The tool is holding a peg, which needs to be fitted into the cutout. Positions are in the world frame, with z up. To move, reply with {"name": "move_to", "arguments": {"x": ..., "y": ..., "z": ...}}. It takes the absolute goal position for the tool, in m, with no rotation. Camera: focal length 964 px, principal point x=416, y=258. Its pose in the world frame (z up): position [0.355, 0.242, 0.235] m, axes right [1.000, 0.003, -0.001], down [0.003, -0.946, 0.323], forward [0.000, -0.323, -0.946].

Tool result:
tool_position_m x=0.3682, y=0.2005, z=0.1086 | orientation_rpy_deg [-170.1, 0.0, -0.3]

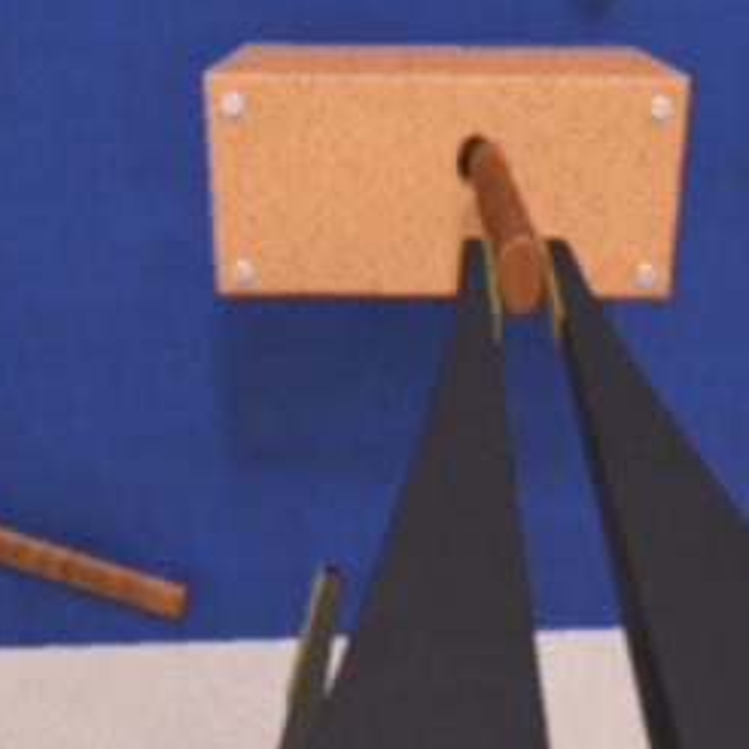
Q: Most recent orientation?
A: [-170.1, 0.0, -0.3]

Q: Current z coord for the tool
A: 0.1086

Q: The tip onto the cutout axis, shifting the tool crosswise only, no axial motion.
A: {"name": "move_to", "arguments": {"x": 0.3664, "y": 0.1993, "z": 0.1086}}

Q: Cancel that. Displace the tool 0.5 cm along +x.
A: {"name": "move_to", "arguments": {"x": 0.3732, "y": 0.2005, "z": 0.1086}}
